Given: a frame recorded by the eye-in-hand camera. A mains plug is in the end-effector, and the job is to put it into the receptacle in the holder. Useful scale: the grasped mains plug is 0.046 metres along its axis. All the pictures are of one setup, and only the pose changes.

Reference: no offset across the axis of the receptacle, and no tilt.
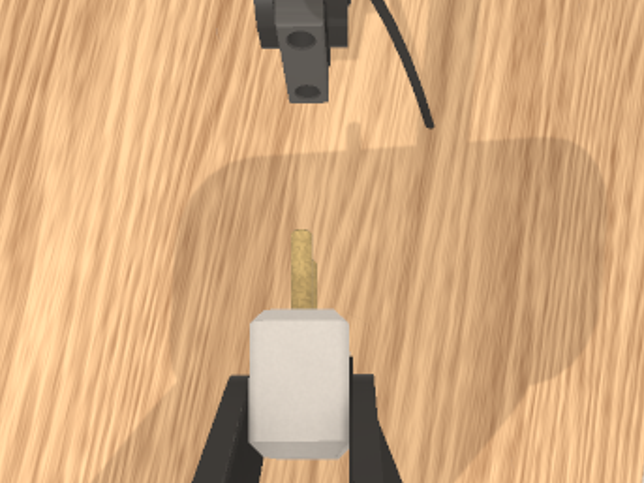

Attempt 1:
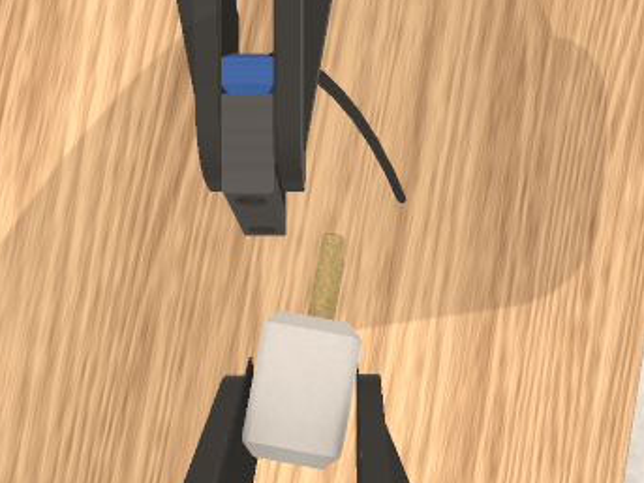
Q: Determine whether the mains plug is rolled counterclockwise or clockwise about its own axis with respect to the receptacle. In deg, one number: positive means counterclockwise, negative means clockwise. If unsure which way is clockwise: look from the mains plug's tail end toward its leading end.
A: 1
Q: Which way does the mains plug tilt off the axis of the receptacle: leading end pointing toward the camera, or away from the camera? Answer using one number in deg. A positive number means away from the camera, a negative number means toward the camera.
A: -1
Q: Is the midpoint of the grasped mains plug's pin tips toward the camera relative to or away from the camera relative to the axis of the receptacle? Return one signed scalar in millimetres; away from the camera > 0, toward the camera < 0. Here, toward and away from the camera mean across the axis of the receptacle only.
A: 3
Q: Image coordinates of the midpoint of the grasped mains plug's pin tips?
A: (335, 247)
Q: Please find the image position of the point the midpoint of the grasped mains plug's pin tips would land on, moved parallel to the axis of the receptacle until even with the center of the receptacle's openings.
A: (334, 221)
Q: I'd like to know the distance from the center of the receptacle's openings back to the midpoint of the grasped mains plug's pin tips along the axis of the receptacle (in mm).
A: 6 mm

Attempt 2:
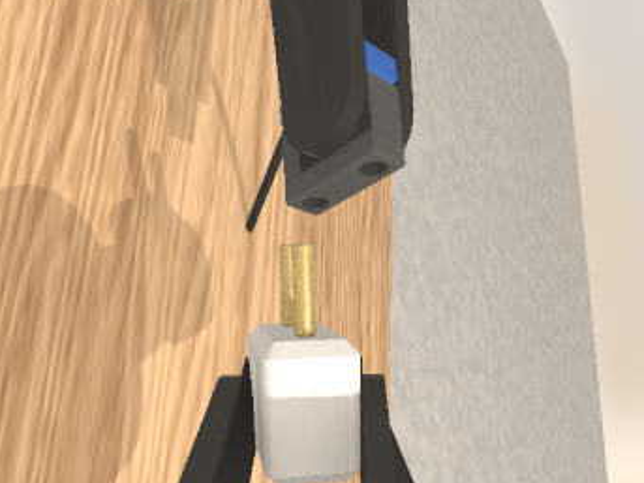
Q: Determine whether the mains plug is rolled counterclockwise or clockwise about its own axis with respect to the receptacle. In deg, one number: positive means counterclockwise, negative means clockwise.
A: 33
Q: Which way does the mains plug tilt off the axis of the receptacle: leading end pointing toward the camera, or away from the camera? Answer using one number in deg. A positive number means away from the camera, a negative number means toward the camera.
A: -23
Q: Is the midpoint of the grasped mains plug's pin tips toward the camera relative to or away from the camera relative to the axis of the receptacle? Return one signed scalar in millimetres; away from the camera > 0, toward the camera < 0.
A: -12
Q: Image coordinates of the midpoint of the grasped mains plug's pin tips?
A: (295, 243)
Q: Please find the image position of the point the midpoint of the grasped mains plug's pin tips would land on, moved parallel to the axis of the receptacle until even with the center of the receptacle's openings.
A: (290, 162)
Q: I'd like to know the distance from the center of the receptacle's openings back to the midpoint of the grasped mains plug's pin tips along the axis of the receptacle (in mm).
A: 18 mm

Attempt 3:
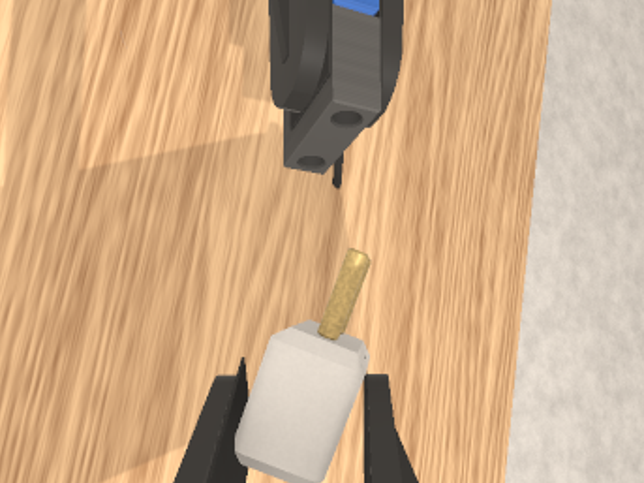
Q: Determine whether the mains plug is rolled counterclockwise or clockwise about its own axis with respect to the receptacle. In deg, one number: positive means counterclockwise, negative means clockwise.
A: 24
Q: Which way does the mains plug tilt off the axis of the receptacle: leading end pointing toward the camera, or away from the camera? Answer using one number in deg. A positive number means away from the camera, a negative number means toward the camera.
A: -17
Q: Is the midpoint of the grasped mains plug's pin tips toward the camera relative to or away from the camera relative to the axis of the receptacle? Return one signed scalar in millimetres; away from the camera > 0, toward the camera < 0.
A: 3
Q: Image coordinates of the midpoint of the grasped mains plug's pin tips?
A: (361, 253)
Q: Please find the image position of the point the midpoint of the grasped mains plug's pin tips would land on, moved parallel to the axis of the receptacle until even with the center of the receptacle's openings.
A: (360, 149)
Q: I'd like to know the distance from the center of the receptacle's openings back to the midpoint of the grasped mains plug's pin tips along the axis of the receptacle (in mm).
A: 22 mm

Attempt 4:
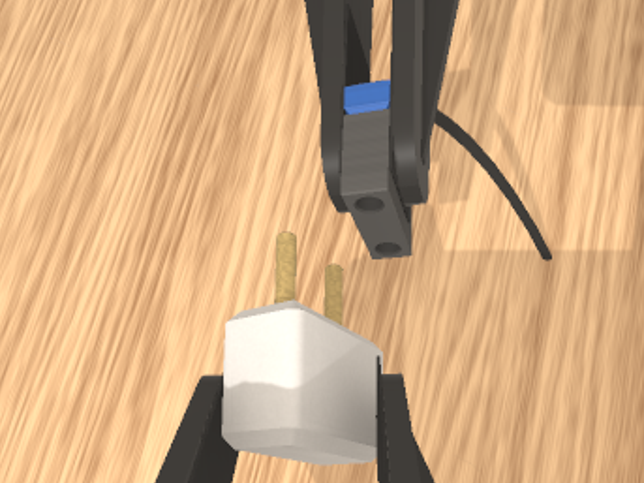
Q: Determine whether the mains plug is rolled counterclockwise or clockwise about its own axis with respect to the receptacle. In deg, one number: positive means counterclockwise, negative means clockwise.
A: 15
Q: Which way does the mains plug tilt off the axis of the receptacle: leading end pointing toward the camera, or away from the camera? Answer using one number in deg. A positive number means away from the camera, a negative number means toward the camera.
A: -3
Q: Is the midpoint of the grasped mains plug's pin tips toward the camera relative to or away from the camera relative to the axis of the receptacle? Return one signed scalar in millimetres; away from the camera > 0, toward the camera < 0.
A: 4
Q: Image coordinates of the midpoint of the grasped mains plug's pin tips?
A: (311, 252)
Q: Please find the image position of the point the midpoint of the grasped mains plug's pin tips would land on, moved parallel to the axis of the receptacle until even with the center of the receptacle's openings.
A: (312, 235)
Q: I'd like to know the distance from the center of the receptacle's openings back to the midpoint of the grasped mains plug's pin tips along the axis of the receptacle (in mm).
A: 4 mm

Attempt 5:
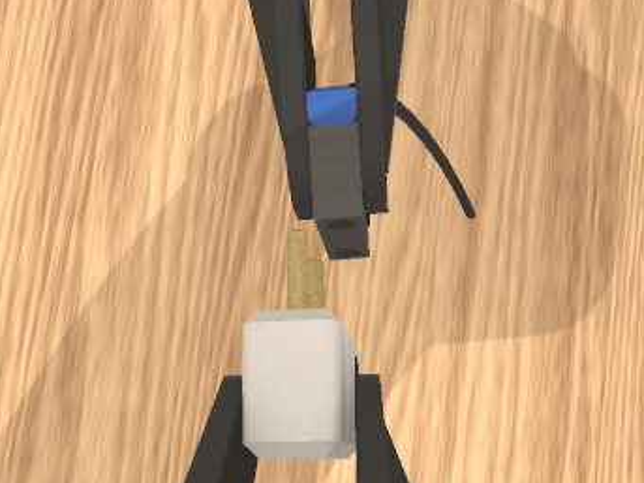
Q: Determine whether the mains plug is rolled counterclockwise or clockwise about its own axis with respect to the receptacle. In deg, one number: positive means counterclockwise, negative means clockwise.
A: 3
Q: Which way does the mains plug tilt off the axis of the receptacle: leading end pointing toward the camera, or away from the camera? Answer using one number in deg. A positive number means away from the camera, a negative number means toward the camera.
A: 2
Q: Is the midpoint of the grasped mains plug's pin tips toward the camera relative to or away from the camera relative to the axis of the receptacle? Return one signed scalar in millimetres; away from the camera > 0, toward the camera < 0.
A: 2
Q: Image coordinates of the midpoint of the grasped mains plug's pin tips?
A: (307, 247)
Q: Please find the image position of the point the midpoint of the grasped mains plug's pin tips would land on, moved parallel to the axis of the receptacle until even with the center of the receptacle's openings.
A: (306, 245)
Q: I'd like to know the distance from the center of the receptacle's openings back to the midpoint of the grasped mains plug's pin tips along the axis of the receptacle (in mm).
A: 1 mm

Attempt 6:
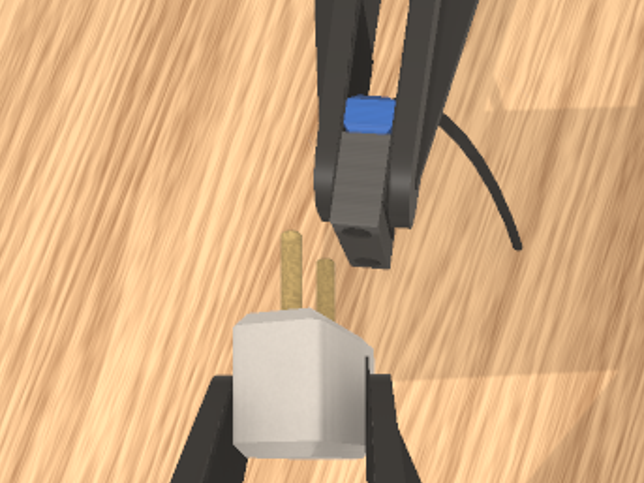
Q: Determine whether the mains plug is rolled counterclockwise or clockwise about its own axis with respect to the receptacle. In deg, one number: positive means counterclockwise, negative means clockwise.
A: 11
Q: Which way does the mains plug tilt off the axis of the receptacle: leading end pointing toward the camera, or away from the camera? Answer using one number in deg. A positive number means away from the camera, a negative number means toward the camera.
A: 2
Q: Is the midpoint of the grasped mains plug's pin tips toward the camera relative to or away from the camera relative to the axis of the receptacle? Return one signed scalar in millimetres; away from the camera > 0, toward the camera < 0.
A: 2
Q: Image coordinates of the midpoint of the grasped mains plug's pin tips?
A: (309, 247)
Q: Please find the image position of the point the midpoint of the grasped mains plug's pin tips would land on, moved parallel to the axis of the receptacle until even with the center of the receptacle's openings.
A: (310, 243)
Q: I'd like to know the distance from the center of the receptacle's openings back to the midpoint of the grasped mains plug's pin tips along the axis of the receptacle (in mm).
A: 1 mm

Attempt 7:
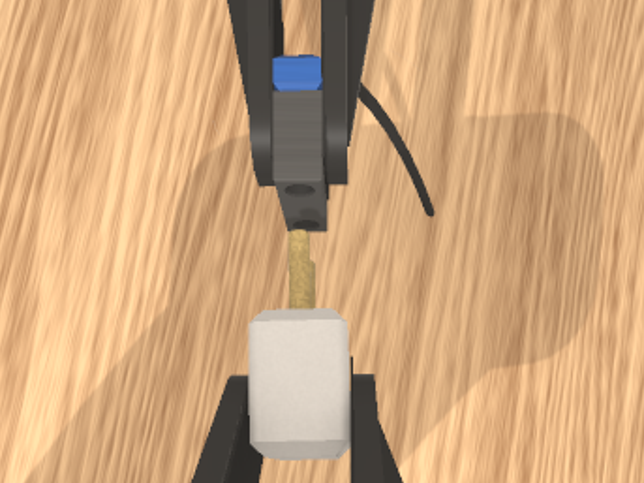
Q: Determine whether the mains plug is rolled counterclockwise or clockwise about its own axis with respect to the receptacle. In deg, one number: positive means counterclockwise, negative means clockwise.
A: 0
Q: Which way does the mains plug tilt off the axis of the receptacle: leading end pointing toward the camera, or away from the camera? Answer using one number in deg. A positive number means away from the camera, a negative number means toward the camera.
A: 0
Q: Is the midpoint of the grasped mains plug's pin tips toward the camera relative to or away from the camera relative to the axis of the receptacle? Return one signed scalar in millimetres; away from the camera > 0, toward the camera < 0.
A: 0
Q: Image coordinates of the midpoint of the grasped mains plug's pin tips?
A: (302, 247)
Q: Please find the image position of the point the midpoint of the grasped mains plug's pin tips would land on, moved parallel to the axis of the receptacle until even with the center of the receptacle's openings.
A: (302, 209)
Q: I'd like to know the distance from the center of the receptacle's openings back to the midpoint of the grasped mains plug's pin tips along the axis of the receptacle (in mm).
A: 9 mm
